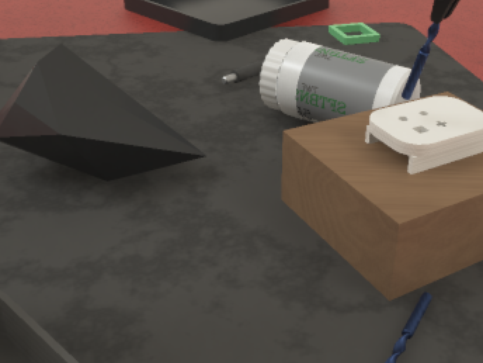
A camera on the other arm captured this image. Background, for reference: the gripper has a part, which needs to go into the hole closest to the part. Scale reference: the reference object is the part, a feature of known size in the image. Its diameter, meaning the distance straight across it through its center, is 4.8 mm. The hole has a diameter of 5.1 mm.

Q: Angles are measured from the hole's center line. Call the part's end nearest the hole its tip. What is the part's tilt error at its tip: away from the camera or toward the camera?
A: The tip is off by 13° away from the camera.

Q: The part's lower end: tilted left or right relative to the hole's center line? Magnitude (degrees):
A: 13° left

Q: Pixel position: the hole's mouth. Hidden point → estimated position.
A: (403, 118)

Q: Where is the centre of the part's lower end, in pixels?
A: (405, 97)

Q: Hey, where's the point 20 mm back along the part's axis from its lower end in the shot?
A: (419, 64)

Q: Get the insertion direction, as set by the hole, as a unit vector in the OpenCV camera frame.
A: [-0.09, 0.87, 0.49]

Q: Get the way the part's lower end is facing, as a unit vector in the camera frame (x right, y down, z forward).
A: [-0.29, 0.70, 0.66]

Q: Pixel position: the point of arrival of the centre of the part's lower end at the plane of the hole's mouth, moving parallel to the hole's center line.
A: (403, 118)

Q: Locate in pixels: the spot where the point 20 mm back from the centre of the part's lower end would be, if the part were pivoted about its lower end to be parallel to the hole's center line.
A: (410, 58)
